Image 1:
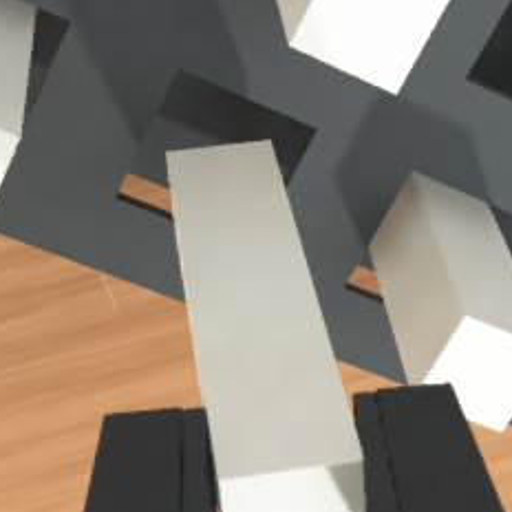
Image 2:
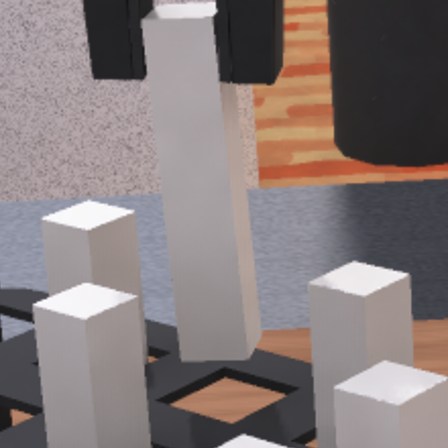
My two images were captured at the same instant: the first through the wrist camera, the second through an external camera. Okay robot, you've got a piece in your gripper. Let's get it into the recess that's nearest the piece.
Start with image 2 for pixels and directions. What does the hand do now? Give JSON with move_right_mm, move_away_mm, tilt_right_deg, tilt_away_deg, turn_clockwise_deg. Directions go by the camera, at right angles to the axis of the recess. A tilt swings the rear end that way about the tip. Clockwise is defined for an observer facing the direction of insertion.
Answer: {"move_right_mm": 0.6, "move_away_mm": 0.6, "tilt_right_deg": 2, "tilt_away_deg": -2, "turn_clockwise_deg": 31}
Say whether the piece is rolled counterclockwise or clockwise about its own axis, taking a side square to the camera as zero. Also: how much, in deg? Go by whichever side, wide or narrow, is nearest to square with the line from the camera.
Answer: clockwise, 14°
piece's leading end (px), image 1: (223,192)
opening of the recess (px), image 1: (216,163)
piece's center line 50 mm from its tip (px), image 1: (267,396)
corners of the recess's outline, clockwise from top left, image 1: (178,68), (317,129), (251,252), (115,198)
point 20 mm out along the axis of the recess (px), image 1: (224,227)
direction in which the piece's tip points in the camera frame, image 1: [-0.18, -0.56, 0.81]
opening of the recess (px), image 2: (228,394)
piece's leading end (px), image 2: (222,349)
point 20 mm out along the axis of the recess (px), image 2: (221,307)
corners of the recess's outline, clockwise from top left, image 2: (154,400), (224,366), (301,388), (231,423)
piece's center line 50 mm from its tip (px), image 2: (196,120)
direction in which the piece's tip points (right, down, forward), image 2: [0.07, 0.94, 0.34]
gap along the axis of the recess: 11 mm
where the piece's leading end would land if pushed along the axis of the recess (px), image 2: (225,395)
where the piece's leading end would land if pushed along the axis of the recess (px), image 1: (218,159)
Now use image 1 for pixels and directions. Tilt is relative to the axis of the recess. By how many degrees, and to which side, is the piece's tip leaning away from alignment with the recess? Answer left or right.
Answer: 2 degrees, left
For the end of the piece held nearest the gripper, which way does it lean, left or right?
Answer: right
